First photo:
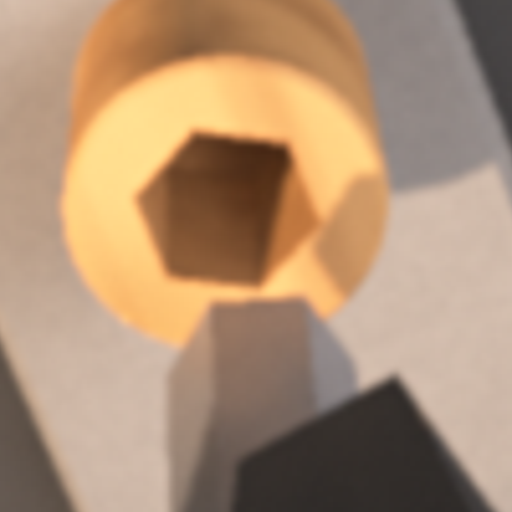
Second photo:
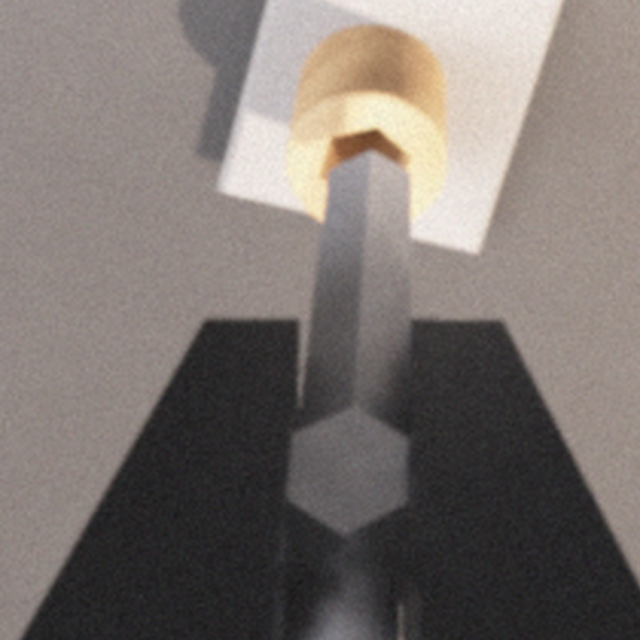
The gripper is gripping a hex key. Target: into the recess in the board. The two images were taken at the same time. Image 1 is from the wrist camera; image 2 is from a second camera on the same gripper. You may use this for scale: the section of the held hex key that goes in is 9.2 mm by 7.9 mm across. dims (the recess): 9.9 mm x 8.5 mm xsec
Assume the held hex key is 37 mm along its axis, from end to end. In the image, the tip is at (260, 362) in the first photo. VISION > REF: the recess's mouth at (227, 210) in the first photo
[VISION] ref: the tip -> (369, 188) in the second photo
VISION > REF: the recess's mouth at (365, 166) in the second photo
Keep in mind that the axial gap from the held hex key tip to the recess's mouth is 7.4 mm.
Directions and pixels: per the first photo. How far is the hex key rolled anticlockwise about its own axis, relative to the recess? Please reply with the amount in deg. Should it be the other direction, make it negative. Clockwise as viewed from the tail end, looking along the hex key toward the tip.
12

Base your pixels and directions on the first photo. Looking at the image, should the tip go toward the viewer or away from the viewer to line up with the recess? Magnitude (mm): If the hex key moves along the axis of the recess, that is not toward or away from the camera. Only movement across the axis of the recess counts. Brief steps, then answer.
The first photo: tip at (260, 362), recess at (227, 210)
The second photo: tip at (369, 188), recess at (365, 166)
Let g be the gap along the axis, d the offset away from the first photo's camera, and s the offset to the right in the first photo
s ≈ 1.2 mm
In the first photo it looks 7.0 mm out along the axis: 0.52 g + 0.85 d - 0.01 s = 7.0
In the second photo it looks 1.8 mm out along the axis: 0.64 g - 0.68 d - 0.35 s = 1.8
Solving: g = 7.4 mm, d = 3.7 mm
Answer: toward, 3.7 mm
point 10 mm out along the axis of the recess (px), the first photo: (233, 327)
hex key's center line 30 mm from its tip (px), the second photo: (348, 493)
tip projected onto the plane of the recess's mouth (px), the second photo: (374, 134)
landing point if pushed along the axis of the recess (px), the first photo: (254, 273)
